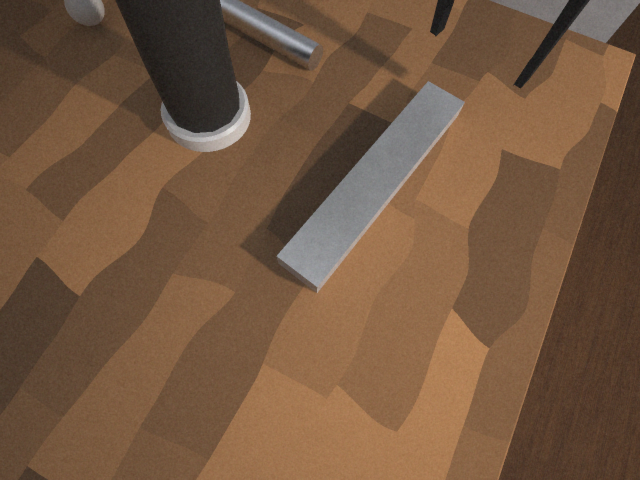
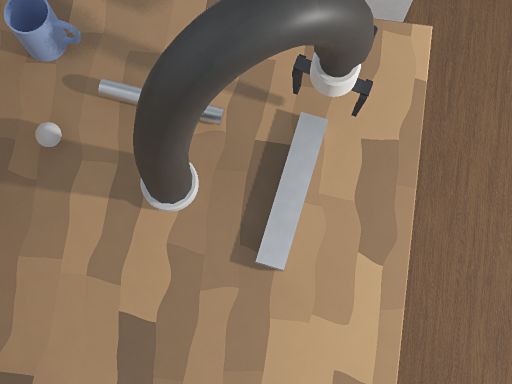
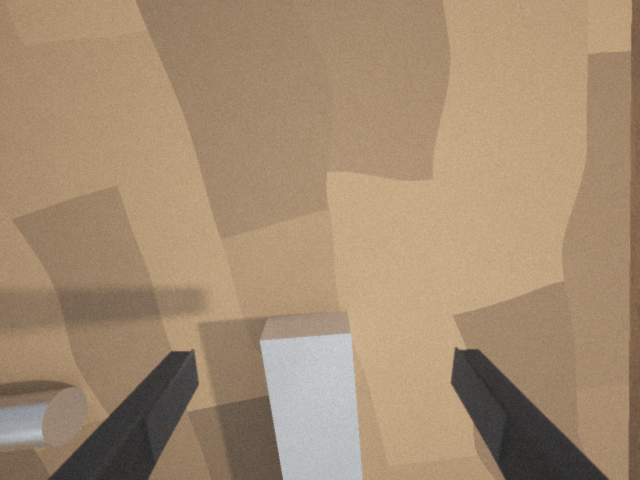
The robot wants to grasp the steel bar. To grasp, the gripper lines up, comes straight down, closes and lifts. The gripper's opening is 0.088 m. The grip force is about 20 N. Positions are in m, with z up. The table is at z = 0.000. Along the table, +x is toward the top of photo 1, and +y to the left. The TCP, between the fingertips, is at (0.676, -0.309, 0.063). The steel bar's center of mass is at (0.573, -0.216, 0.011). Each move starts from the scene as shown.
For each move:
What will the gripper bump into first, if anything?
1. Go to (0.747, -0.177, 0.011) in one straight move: Nothing
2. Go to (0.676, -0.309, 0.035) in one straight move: Nothing
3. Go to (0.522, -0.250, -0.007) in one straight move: The steel bar
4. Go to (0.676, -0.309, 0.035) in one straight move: Nothing
